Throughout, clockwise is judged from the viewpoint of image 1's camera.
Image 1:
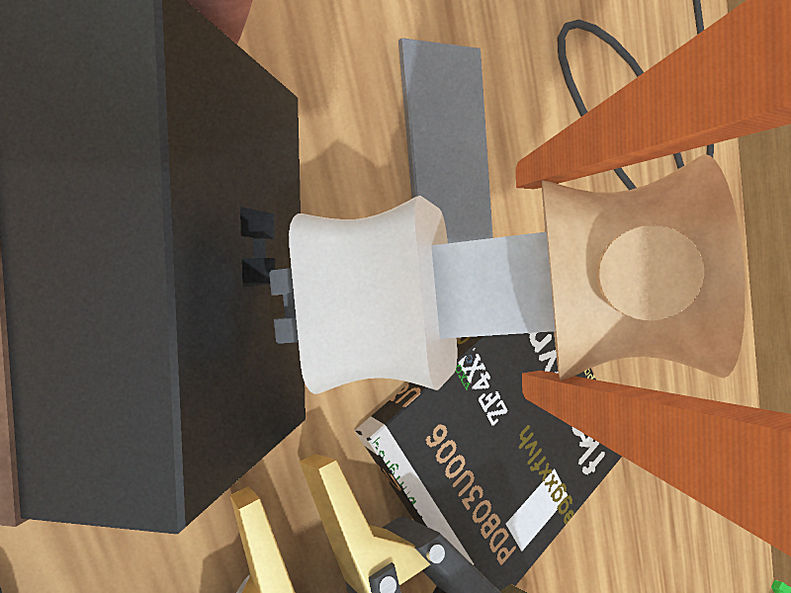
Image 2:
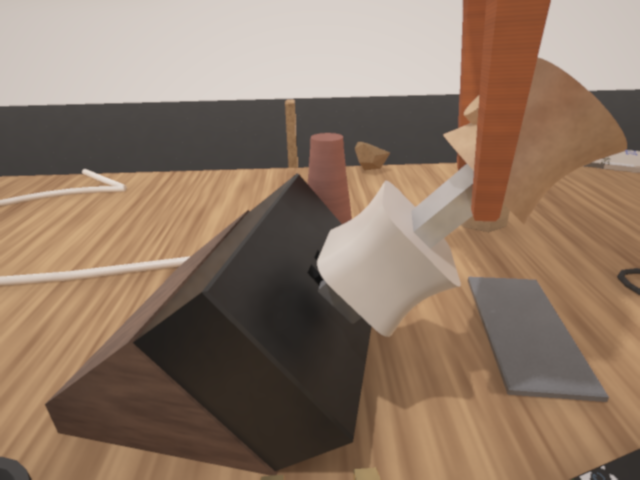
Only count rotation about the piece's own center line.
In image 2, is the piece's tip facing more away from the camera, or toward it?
away
